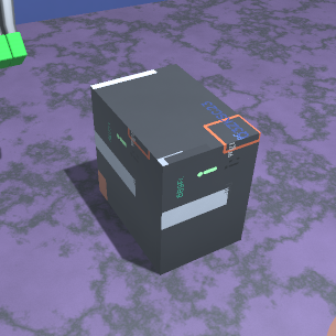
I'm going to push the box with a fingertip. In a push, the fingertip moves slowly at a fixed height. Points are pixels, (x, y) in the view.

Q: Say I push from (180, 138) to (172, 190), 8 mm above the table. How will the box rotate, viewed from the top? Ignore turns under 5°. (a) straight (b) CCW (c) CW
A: b
